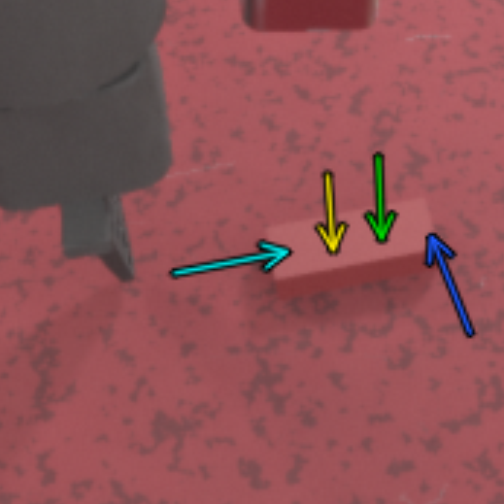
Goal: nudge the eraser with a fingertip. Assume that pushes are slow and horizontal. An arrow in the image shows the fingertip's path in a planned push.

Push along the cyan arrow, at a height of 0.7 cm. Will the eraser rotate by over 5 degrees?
No
